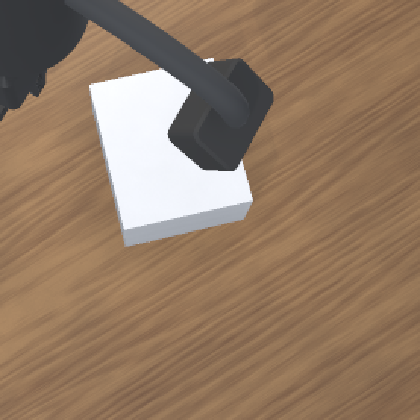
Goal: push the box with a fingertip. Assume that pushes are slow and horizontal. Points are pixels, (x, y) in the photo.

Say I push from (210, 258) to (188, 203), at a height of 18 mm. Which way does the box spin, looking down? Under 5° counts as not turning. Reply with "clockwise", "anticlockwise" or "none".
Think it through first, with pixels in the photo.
In the photo, it goes mostly up.
The center of mass is at (168, 154).
The push's line passes through the center of mass.
Pushing up, through the center of mass, slides it with almost no turn.
Answer: none
